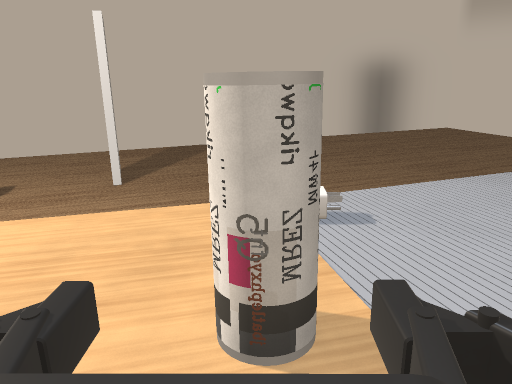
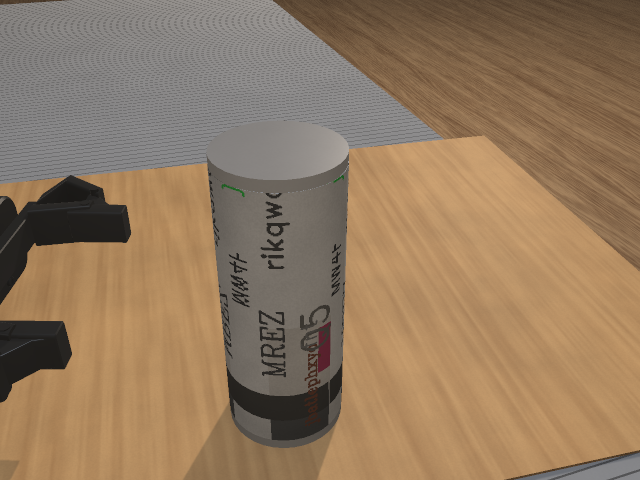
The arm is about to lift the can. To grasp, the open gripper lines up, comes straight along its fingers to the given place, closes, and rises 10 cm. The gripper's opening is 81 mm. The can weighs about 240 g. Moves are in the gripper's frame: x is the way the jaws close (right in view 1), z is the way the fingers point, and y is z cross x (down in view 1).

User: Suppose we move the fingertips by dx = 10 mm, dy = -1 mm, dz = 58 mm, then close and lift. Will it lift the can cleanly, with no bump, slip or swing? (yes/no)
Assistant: no

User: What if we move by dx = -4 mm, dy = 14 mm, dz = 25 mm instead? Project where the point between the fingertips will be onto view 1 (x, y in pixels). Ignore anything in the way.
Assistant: [229, 301]

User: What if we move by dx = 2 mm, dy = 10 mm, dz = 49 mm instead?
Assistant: [246, 262]
